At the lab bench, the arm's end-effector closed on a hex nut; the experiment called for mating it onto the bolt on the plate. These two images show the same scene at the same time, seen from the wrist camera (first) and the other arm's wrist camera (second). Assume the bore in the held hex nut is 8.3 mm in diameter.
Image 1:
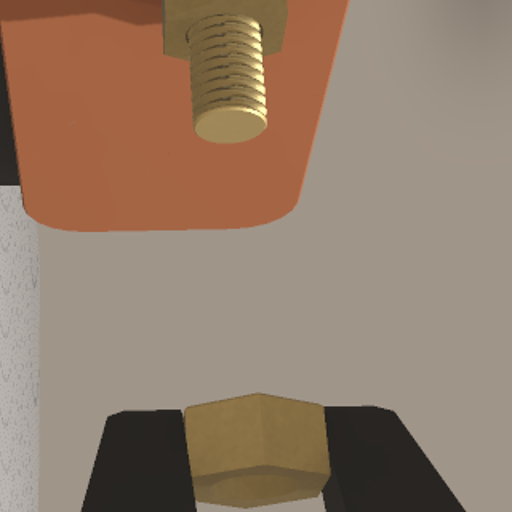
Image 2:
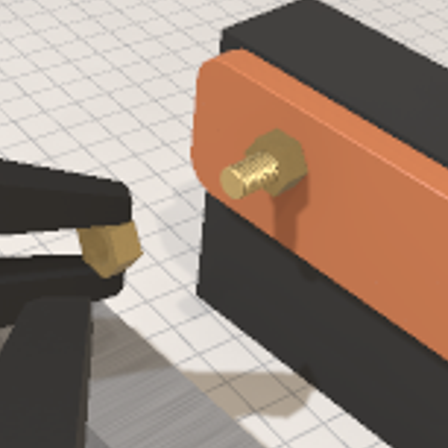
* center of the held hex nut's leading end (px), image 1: [249, 417]
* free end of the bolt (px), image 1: [230, 127]
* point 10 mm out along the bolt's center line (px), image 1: [235, 214]
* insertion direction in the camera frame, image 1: [0.00, -0.90, 0.43]
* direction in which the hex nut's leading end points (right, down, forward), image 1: [-0.02, -0.90, 0.44]
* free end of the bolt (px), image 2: [231, 184]
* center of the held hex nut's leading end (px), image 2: [121, 234]
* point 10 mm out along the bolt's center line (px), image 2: [198, 200]
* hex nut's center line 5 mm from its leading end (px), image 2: [103, 243]
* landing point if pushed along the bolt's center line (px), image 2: [229, 182]
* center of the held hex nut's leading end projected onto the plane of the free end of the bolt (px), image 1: [230, 123]
